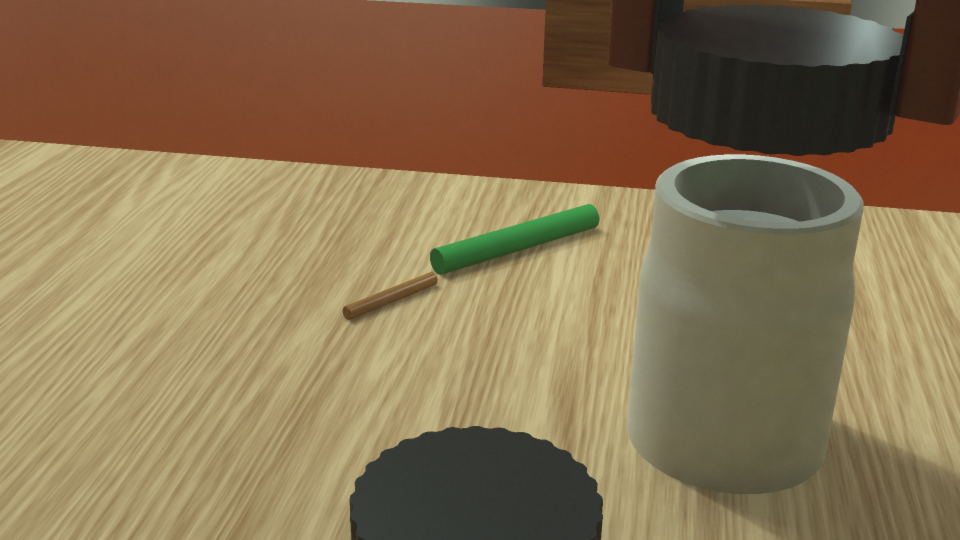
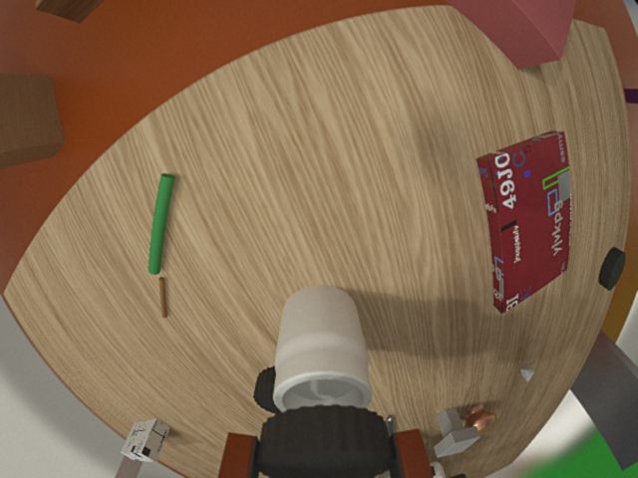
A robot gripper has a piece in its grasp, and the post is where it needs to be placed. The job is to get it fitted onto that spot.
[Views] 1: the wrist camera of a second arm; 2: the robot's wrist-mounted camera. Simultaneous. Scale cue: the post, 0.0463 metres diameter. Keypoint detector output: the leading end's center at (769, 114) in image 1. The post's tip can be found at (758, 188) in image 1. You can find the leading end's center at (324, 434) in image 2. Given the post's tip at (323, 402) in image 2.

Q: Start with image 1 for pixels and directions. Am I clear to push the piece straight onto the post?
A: Yes. It's lined up and straight, so slide it straight on.
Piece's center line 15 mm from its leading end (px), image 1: (778, 47)
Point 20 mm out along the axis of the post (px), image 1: (769, 104)
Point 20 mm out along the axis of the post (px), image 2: (324, 439)
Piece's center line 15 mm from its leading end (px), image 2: (325, 465)
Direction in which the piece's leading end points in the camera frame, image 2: [0.00, -0.37, 0.93]
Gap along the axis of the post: 17.5 mm
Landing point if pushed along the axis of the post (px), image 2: (323, 401)
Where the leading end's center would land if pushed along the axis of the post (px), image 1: (759, 187)
